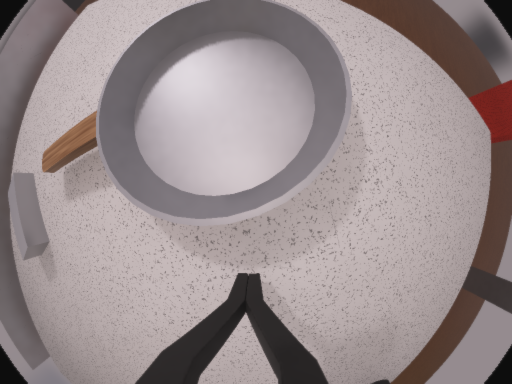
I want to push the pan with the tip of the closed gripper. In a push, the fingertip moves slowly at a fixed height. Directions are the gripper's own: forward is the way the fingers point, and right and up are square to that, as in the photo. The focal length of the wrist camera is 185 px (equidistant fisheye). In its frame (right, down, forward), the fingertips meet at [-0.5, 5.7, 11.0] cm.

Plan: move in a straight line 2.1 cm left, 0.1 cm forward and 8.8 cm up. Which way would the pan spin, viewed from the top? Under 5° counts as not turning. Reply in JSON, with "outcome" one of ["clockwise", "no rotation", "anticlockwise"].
{"outcome": "no rotation"}
